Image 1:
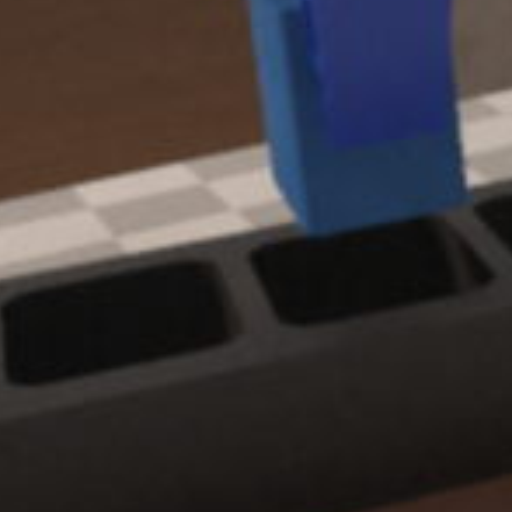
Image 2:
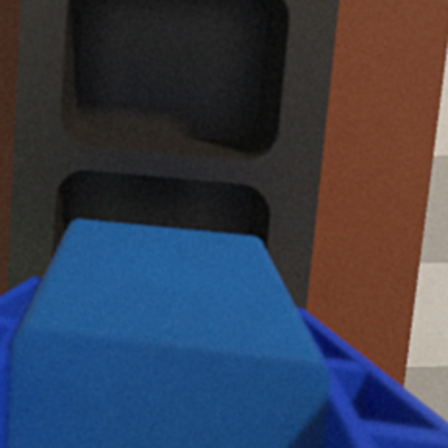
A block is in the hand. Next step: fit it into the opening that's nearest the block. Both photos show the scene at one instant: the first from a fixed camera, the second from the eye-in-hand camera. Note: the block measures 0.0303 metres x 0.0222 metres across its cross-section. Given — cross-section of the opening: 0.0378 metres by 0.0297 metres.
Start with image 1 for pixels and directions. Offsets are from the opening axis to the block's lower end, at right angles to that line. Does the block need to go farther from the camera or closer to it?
Closer to the camera, by 0.8 mm.
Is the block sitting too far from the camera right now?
Yes
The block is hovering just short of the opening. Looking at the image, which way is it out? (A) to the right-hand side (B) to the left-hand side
A
